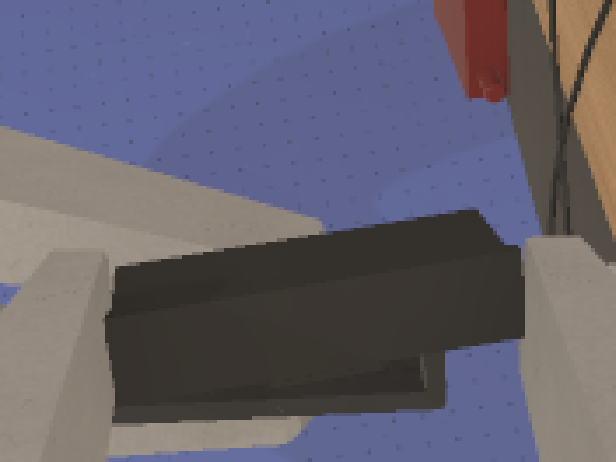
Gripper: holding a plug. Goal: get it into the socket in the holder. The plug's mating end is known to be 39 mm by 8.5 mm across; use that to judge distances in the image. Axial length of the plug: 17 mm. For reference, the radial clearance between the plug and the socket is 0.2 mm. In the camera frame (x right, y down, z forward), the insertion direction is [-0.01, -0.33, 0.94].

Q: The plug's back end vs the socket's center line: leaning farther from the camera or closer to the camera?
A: closer
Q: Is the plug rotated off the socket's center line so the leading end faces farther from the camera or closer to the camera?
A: farther
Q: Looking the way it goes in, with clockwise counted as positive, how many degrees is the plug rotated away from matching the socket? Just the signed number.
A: -5
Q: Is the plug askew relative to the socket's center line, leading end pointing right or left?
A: left
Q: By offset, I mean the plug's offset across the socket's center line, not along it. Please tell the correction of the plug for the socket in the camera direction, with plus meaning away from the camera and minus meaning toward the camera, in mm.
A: +16.0 mm
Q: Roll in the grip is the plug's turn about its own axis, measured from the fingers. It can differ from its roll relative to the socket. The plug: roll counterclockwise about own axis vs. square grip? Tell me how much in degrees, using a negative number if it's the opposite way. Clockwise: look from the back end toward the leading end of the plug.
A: 6
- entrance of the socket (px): (257, 366)
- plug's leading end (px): (302, 273)
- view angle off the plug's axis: 18°
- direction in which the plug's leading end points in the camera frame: [-0.10, -0.26, 0.96]
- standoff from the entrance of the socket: 10.6 mm
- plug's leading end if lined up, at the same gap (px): (255, 406)
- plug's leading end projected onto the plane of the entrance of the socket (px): (302, 240)
